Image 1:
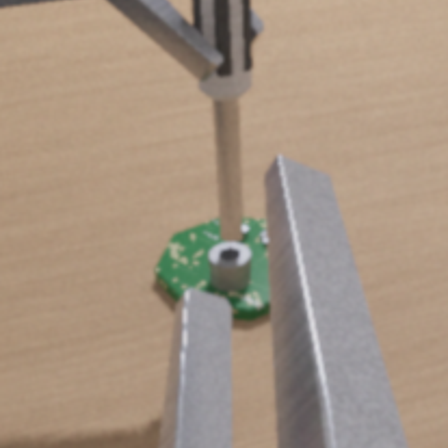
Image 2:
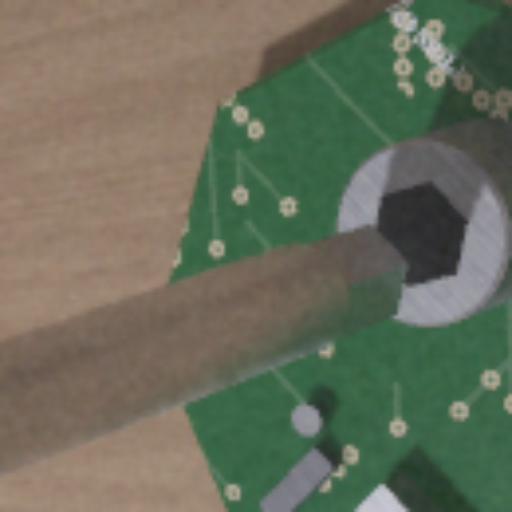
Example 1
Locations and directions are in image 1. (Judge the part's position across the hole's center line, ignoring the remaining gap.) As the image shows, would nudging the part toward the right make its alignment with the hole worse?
Yes
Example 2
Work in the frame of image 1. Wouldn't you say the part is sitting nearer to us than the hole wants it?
No
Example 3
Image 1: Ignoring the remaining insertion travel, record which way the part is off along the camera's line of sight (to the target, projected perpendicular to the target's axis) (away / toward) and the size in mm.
Away, 2.4 mm
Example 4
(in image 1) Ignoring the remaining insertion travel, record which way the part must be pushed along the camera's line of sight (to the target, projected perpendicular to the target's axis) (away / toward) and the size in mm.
Toward, 2.4 mm
